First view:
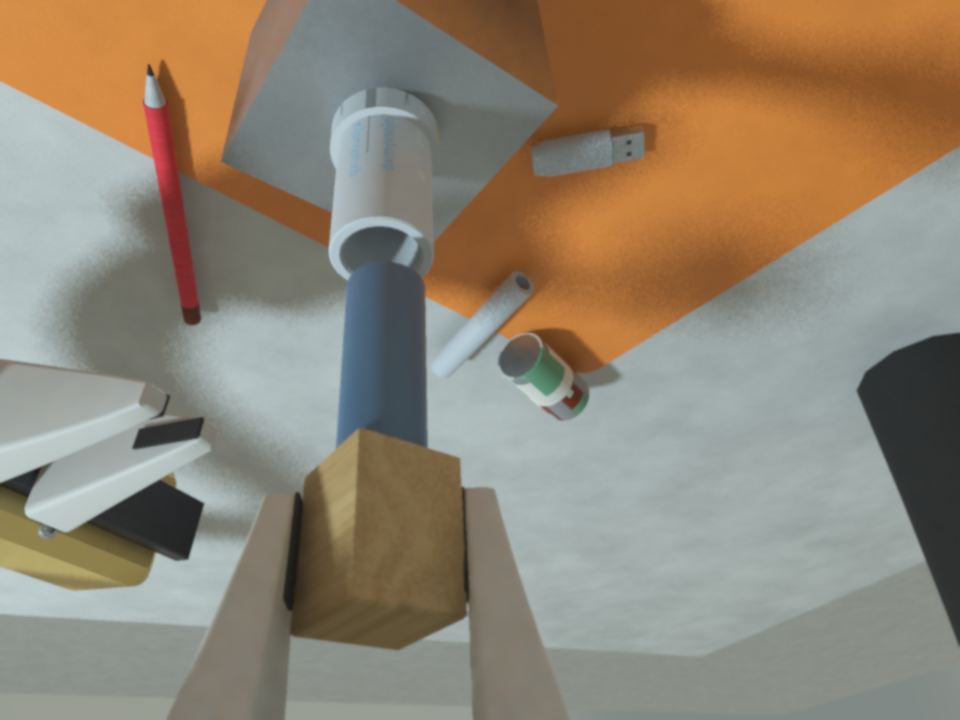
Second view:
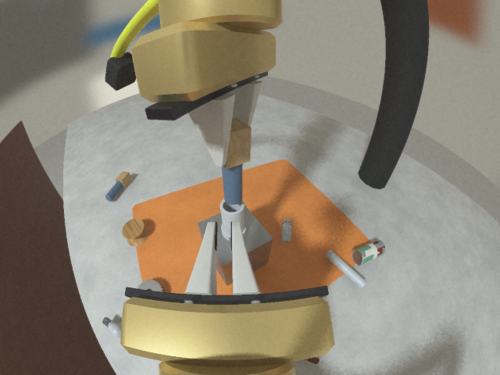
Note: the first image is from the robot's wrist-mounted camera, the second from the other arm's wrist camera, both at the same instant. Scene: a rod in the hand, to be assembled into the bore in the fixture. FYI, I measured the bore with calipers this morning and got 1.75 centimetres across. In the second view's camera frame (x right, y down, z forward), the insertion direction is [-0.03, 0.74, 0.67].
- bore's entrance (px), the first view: x=381, y=256
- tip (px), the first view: x=386, y=283
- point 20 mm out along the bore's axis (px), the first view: x=379, y=326
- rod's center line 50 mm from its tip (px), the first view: x=381, y=489
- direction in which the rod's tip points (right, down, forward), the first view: [-0.06, -0.81, 0.59]
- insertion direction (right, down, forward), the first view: [-0.06, -0.81, 0.59]
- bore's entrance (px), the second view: x=232, y=204
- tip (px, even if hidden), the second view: x=233, y=199
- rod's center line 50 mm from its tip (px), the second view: x=231, y=153
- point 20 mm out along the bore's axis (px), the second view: x=231, y=189
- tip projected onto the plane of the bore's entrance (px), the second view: x=233, y=204
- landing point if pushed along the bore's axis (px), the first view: x=387, y=260

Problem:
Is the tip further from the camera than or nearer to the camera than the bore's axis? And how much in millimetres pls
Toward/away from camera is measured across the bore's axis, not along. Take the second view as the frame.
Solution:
further, 0.5 mm
